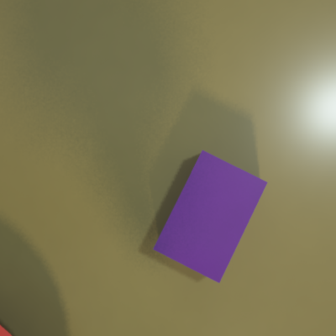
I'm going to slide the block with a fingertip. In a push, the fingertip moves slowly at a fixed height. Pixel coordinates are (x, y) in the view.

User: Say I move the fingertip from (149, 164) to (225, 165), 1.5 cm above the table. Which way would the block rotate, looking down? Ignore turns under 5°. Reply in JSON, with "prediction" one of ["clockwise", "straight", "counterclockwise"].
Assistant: {"prediction": "clockwise"}
